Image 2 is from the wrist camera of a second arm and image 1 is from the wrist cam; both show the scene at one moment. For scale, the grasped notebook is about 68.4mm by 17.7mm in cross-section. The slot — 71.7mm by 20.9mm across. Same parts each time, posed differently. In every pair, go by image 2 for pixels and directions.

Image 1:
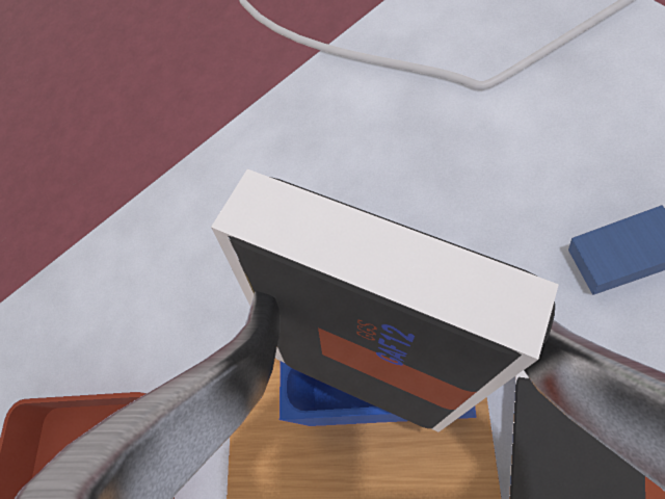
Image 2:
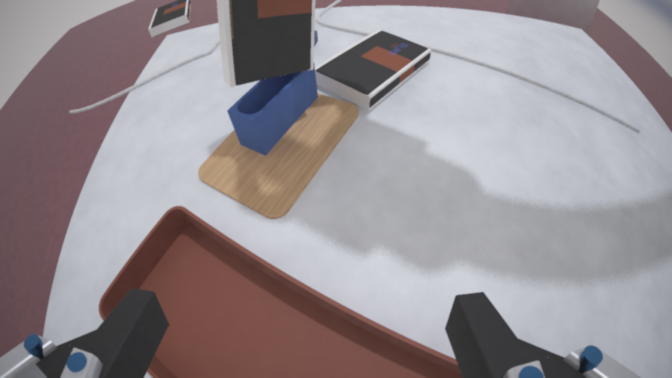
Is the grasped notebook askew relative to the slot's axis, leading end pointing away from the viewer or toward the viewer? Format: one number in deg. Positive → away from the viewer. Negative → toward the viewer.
-13
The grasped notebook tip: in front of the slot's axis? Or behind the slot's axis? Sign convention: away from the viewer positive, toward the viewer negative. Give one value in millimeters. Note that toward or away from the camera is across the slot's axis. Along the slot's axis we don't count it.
0.4
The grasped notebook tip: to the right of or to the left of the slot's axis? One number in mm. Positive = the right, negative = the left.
0.1
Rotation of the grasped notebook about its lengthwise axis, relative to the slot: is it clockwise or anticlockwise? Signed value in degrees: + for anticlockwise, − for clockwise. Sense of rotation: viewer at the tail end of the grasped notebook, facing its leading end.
-25
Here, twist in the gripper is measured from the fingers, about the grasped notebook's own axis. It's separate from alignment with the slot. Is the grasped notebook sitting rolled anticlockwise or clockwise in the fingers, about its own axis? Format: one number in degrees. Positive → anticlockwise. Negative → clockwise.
-25

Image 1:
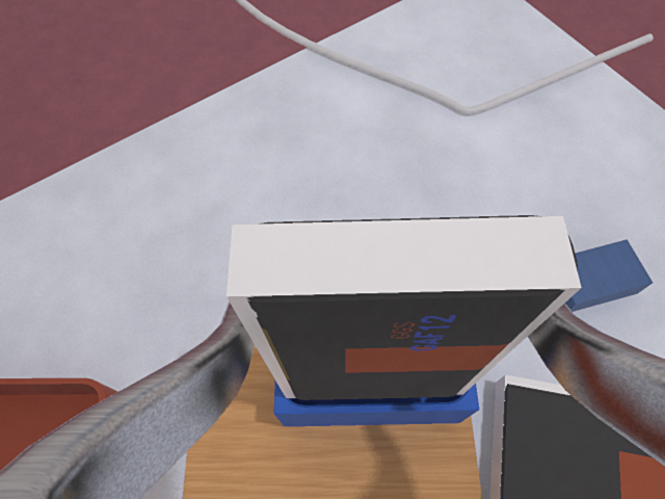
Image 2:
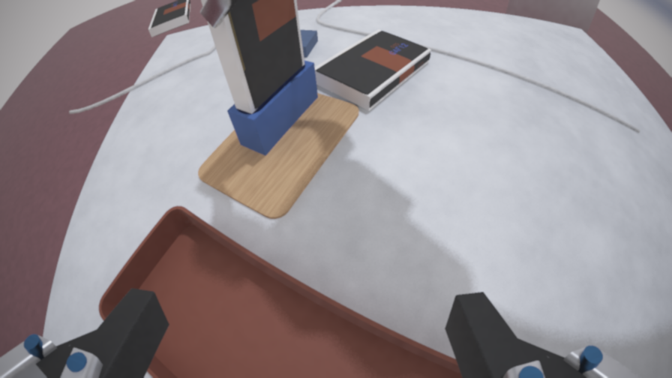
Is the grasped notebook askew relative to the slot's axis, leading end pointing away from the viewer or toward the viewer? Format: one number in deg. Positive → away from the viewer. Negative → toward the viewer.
0
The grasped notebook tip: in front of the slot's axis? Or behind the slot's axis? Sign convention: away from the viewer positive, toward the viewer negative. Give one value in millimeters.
0.0
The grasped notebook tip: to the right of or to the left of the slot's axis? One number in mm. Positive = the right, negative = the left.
0.0
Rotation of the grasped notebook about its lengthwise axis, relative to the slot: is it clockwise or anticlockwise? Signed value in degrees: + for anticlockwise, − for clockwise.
0
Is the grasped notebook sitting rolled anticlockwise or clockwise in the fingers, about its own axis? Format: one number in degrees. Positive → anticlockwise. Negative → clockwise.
0

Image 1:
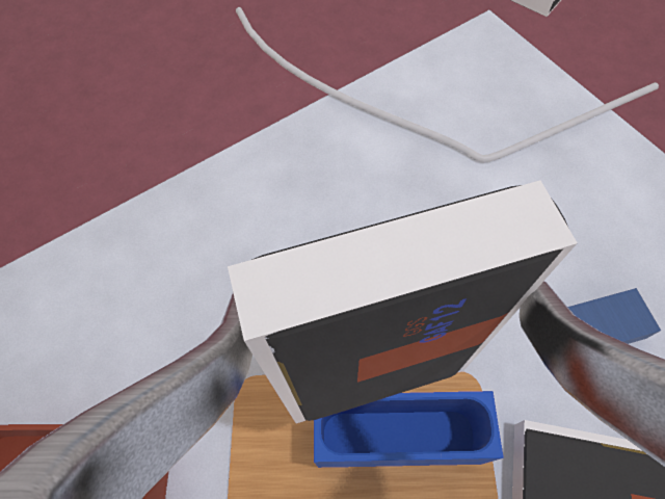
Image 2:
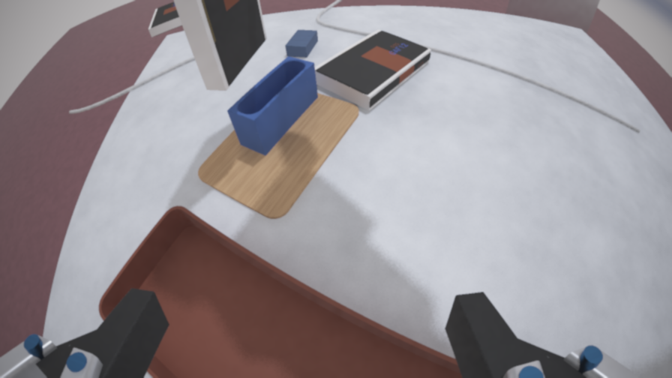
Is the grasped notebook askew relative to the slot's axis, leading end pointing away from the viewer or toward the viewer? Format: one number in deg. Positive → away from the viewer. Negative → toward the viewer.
0
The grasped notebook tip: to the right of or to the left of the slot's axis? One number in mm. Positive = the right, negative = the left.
-19.7
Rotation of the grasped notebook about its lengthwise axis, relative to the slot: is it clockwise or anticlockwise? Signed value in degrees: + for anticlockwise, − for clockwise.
16
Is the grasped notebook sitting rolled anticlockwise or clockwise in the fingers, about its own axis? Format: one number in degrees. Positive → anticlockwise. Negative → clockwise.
16

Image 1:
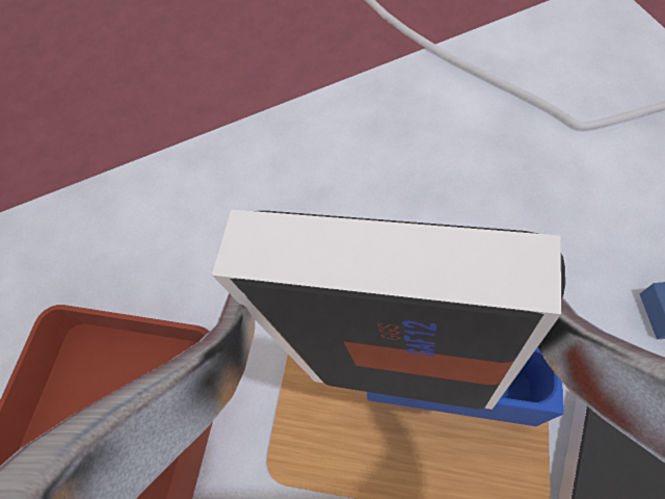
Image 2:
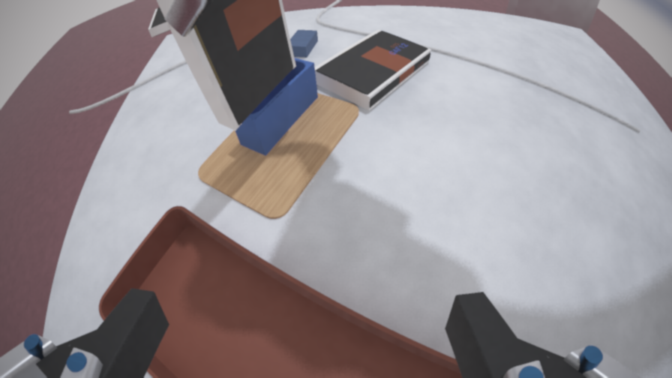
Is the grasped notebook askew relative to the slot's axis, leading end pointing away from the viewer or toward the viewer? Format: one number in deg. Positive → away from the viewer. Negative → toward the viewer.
4
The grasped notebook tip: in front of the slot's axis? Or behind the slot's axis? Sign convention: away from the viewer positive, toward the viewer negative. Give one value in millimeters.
-24.2
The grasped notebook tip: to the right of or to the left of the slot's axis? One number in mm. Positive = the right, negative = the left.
-10.8
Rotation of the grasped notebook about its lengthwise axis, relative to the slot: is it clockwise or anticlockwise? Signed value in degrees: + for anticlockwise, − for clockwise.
-1
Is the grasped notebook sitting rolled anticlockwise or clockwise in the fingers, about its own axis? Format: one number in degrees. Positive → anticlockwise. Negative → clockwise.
-11

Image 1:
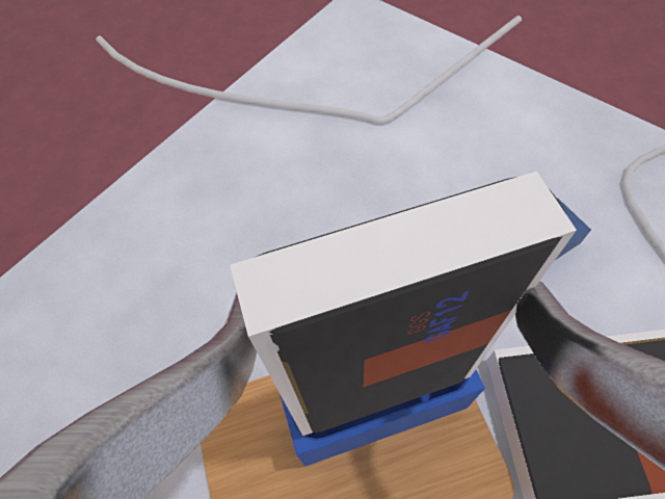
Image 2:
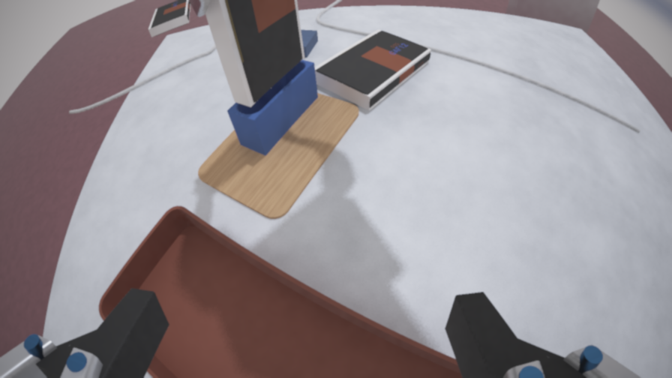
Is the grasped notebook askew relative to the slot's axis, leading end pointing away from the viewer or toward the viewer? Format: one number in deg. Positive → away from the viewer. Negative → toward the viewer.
0
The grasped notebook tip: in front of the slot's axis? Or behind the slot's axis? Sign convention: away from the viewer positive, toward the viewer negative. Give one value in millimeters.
-0.5
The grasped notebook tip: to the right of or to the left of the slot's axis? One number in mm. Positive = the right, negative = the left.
0.6
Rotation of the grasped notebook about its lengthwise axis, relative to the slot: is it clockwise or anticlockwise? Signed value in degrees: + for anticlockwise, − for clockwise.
0
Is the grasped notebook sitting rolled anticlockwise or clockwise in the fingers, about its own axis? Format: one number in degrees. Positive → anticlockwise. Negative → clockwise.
17

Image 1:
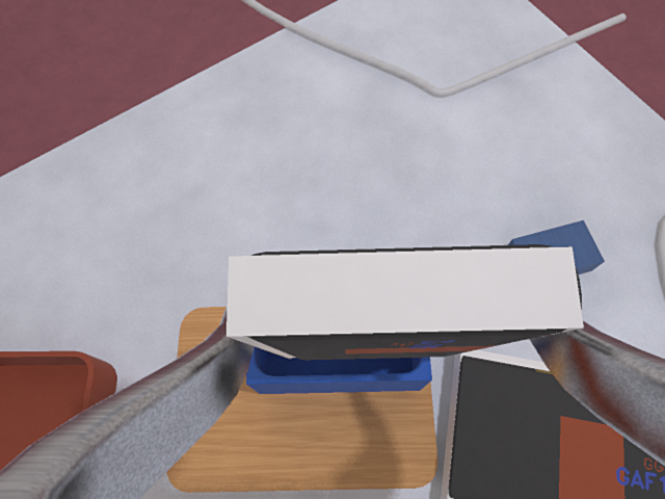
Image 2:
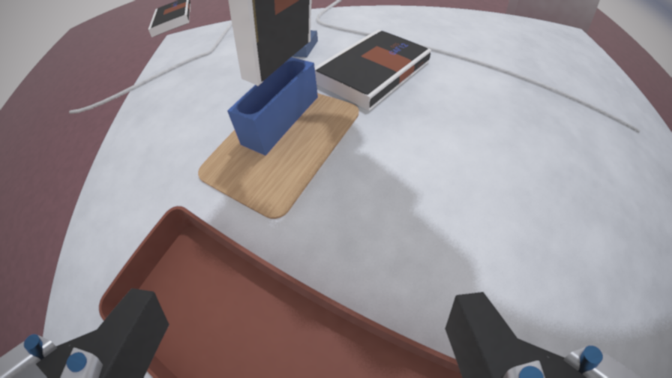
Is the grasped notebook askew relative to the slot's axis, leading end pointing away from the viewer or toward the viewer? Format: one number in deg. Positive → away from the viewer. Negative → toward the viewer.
6
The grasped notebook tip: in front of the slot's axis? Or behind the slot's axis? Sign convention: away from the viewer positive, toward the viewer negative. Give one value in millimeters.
11.9
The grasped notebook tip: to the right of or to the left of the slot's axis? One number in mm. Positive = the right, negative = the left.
8.4
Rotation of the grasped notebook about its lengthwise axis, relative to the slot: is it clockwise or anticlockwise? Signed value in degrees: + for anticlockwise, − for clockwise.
0
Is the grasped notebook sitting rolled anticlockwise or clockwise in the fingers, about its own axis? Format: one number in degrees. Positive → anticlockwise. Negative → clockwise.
0
